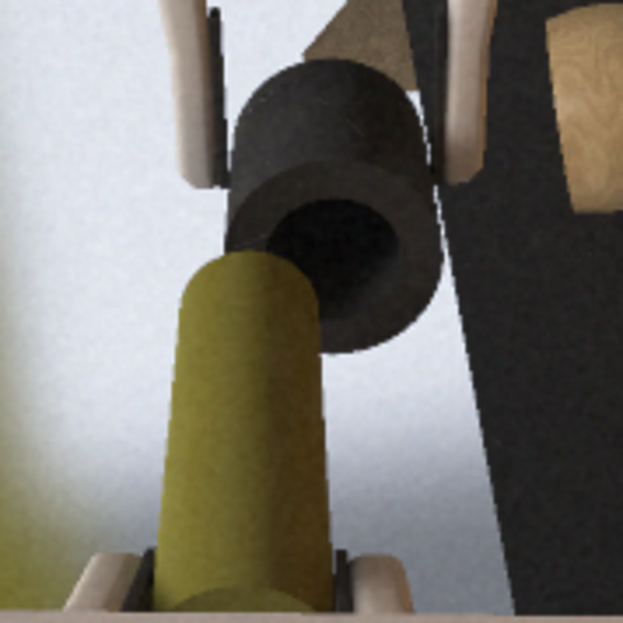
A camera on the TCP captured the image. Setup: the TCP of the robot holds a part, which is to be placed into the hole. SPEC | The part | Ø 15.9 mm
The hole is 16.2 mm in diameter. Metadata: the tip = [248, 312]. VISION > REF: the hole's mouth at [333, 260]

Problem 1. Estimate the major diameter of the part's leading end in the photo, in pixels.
139
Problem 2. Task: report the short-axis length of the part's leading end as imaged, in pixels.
120
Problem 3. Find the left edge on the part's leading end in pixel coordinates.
[179, 312]
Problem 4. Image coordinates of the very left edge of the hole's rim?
[264, 260]
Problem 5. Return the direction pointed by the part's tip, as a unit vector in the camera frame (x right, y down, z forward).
[0.00, -0.54, 0.84]
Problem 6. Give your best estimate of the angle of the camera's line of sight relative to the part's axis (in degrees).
30.0
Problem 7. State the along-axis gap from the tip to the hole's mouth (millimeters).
7.9
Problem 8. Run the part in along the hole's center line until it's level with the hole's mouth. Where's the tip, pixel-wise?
[250, 278]
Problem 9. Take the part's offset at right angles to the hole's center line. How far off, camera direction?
2.5 mm too far from the camera.
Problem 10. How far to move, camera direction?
2.5 mm toward the camera.
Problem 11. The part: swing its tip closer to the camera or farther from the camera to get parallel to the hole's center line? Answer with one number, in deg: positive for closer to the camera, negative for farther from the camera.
+0.2
